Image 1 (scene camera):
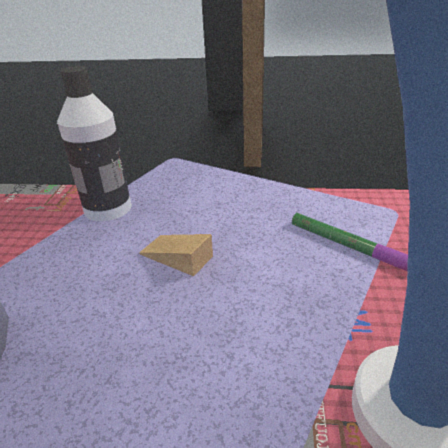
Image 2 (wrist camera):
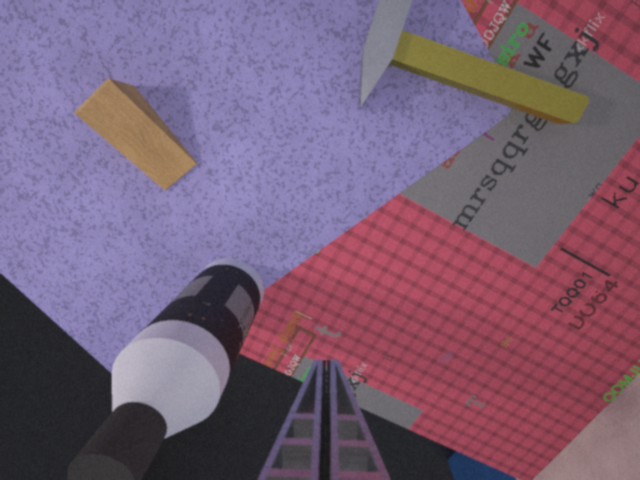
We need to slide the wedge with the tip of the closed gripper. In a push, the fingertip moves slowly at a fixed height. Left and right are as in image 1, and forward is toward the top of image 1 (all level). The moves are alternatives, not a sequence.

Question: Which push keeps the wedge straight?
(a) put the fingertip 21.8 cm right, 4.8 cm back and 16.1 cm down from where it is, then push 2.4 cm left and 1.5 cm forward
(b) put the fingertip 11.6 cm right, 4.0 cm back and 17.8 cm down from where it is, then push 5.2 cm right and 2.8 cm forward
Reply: (a)

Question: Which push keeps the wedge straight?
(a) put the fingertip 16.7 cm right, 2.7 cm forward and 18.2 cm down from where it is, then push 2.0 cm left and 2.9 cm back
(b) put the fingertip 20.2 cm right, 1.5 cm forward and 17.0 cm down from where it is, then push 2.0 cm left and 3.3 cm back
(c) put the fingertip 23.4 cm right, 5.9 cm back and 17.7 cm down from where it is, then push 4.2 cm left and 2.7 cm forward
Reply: (c)

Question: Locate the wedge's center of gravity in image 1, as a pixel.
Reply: [182, 250]

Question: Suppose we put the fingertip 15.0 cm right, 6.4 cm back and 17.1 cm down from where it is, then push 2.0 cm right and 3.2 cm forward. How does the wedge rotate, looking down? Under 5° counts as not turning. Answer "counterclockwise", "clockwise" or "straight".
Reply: straight

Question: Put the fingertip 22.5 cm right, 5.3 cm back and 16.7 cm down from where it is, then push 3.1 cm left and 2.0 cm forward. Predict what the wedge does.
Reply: It slides along with almost no turn.

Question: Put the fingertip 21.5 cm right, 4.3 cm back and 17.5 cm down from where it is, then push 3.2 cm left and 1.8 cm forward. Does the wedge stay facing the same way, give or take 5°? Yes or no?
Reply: Yes
